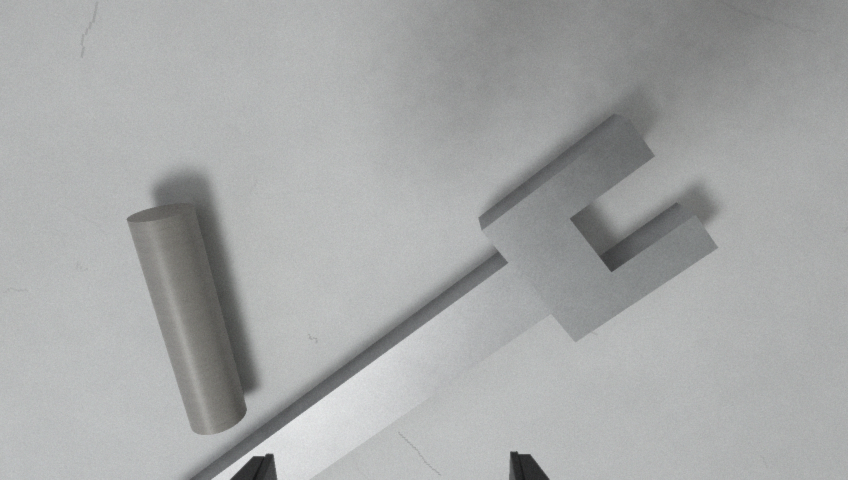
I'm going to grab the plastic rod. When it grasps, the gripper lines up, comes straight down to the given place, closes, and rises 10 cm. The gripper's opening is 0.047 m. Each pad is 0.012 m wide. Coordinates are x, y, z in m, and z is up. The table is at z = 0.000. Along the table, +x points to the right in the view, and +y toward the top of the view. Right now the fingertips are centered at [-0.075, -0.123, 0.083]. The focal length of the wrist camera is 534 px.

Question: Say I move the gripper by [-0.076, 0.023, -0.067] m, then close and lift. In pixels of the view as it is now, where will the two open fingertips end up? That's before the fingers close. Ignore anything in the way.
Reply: [85, 250] and [236, 247]

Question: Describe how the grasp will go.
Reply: It slips out of the fingers as they lift.
